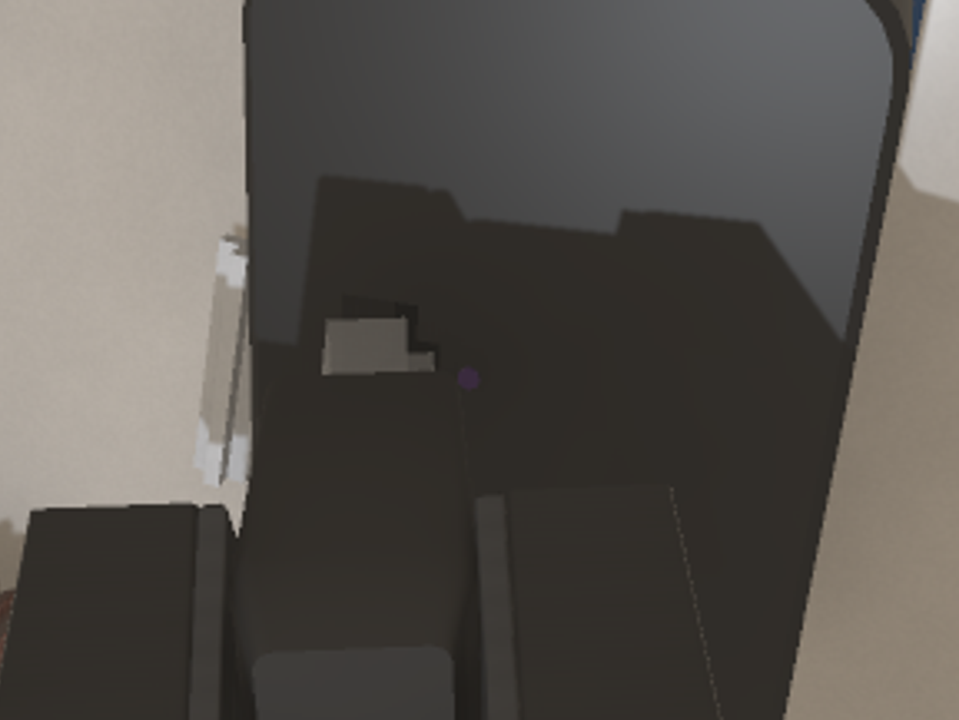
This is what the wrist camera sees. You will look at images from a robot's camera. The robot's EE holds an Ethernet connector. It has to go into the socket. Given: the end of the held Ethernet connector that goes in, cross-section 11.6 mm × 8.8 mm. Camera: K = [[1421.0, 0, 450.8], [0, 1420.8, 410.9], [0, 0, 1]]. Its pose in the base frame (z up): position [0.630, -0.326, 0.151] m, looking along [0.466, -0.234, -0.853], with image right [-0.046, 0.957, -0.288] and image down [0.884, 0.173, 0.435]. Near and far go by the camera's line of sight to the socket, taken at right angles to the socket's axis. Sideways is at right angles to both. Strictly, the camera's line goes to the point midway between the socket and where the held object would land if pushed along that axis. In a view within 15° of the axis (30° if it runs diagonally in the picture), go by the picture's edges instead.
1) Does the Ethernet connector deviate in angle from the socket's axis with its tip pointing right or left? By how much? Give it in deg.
left, 15°

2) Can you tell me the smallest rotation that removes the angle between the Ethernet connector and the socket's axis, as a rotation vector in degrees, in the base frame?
[19, 2, 0]

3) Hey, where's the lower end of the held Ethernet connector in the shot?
(370, 380)

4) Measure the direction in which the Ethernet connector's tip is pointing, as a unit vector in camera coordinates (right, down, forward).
[-0.04, -0.44, 0.90]

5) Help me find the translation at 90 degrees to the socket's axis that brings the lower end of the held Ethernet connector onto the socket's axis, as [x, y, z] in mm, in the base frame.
[0.8, -1.1, 0.0]

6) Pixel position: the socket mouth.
(378, 361)

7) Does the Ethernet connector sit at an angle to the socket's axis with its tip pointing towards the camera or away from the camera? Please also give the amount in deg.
away, 12°

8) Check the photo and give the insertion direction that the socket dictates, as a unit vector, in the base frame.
[0.00, 0.00, -1.00]

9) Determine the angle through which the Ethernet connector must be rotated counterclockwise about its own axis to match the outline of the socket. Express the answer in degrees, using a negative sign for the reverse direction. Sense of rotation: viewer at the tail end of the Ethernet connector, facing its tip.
-4

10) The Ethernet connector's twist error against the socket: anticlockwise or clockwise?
The twist error is anticlockwise.

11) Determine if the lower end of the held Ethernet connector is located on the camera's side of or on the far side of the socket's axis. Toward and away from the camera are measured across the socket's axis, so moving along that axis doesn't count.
camera's side

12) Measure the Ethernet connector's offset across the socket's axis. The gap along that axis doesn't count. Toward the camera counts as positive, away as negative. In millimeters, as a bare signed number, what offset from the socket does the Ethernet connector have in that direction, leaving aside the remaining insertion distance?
1.3

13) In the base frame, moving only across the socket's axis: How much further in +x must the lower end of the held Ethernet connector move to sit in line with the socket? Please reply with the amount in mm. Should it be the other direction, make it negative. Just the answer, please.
0.8

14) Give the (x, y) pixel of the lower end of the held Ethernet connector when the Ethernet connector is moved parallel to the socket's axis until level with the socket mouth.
(390, 354)
